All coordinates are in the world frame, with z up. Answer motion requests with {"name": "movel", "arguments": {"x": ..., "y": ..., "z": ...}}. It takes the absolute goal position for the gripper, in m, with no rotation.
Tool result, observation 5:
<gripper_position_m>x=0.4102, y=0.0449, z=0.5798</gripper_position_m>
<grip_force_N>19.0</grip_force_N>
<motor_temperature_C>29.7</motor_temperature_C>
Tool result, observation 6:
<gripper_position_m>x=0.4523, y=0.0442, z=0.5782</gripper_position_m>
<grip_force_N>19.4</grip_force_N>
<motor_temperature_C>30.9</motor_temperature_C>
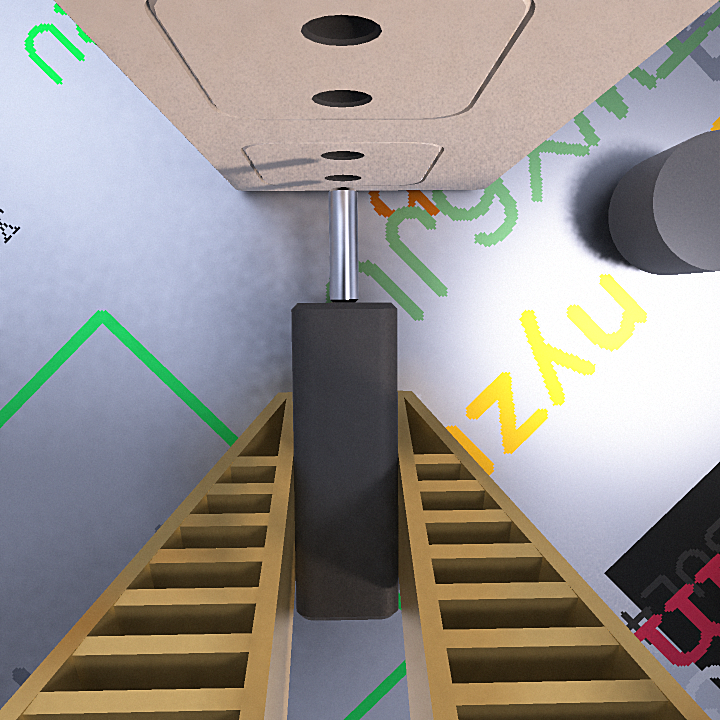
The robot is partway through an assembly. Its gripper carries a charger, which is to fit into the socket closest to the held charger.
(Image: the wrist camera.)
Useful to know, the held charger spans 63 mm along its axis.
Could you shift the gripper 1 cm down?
{"name": "movel", "arguments": {"x": 0.4523, "y": 0.0442, "z": 0.5682}}
